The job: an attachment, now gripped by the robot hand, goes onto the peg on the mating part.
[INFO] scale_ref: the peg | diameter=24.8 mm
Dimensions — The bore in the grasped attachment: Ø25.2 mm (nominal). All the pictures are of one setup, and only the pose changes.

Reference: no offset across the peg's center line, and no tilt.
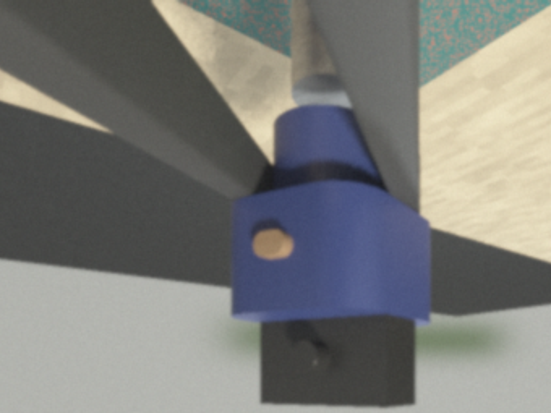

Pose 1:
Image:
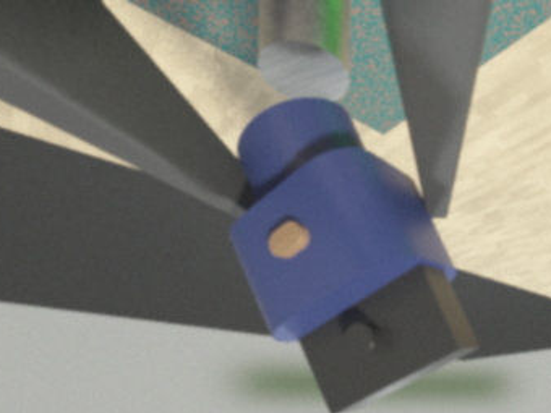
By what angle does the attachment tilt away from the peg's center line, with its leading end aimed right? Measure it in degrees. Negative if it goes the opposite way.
-23.3
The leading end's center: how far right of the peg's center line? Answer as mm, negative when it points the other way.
-1
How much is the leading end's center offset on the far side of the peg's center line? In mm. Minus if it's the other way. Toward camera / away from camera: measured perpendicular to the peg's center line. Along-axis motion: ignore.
+5
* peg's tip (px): [304, 74]

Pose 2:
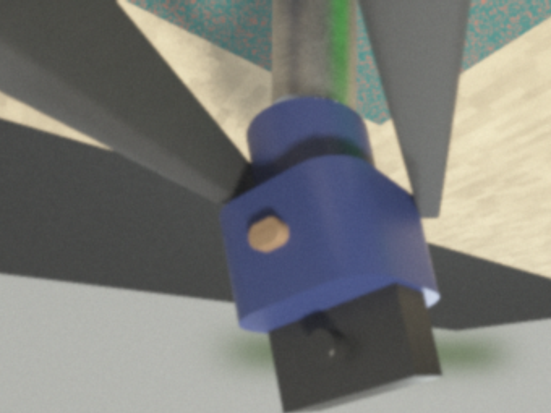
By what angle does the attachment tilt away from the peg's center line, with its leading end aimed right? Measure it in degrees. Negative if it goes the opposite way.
-10.9
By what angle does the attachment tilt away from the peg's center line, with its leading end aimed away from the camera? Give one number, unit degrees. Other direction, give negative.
+8.0
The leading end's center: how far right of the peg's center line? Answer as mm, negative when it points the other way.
-2
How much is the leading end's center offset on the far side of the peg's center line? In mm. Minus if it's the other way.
-6
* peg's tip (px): [314, 118]

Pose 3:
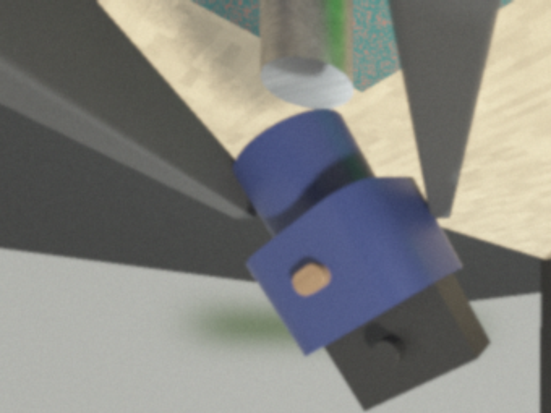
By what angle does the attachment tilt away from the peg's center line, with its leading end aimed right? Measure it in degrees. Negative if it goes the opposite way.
-31.3
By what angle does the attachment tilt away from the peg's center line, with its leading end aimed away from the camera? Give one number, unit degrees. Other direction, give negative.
-0.4
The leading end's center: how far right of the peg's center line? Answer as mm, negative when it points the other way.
-5
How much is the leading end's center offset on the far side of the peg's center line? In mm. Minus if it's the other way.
+3
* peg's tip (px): [308, 85]

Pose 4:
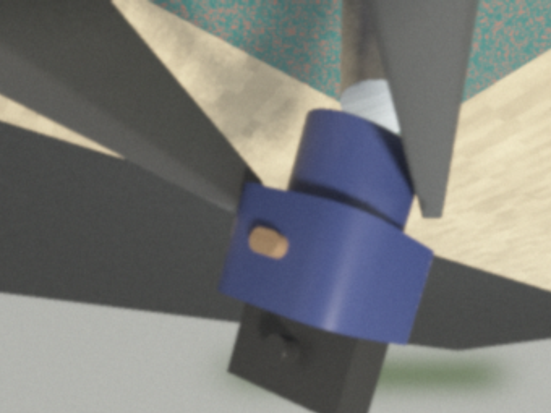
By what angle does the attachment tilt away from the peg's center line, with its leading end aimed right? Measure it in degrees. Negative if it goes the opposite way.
+15.5
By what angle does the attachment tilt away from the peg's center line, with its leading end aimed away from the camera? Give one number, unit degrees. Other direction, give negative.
-13.3
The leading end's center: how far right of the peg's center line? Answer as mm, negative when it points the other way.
-4
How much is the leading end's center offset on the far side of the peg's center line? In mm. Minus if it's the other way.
-6
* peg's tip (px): [382, 108]
